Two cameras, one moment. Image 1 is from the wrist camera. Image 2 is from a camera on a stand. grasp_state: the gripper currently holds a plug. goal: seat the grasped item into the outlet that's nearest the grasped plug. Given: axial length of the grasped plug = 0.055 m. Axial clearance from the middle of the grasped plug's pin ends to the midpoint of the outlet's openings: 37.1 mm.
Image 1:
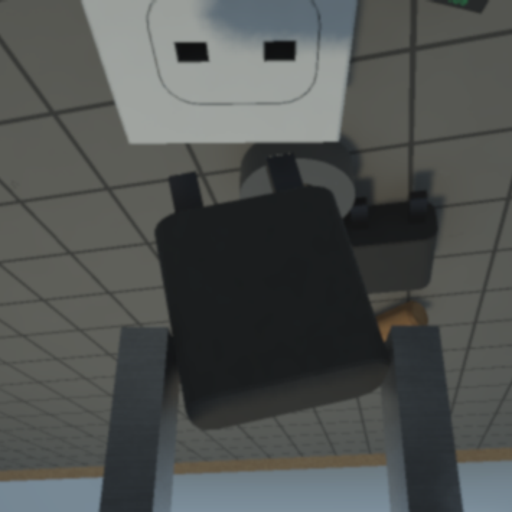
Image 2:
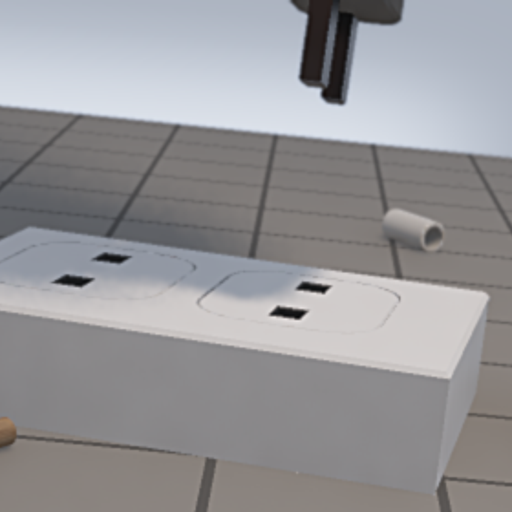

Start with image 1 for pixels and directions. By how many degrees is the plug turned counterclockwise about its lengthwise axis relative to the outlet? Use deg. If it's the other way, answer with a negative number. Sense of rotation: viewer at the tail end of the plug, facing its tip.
0
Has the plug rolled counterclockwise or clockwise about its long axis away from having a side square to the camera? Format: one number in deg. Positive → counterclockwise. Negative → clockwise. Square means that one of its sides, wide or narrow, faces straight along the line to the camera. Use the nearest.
-5
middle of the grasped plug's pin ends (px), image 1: (231, 168)
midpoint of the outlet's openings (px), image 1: (235, 51)
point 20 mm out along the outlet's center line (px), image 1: (233, 111)
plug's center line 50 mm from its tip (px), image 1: (283, 371)
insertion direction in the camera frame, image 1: [0.00, -0.92, 0.40]
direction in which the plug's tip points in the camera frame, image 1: [-0.22, -0.89, 0.39]
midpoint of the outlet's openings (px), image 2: (301, 299)
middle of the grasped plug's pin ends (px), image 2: (322, 95)
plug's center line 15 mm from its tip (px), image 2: (335, 8)
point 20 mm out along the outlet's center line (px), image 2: (312, 191)
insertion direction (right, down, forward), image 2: [-0.10, 0.94, 0.31]
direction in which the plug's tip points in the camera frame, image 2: [-0.15, 0.98, 0.09]
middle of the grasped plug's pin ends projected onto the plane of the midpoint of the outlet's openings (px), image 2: (302, 299)
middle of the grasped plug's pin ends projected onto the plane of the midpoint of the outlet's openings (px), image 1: (235, 52)
